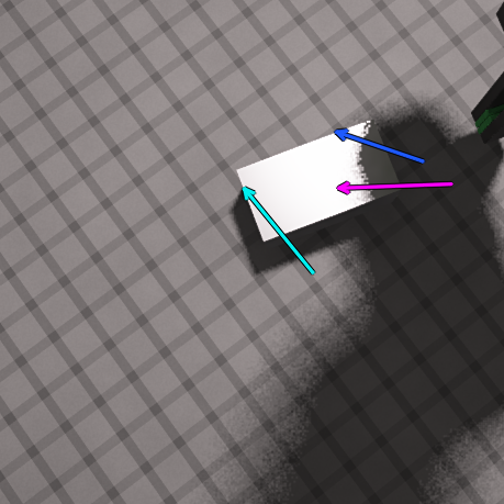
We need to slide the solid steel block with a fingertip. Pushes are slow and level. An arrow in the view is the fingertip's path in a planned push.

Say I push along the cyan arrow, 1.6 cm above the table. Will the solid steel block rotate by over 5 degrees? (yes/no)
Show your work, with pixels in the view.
The push goes from [312, 272] to [244, 188].
In the view, it goes mostly up.
The center of mass is at [318, 186].
The push's line passes left of the center of mass.
Pushing up, left of the center of mass, turns it clockwise.
Answer: yes
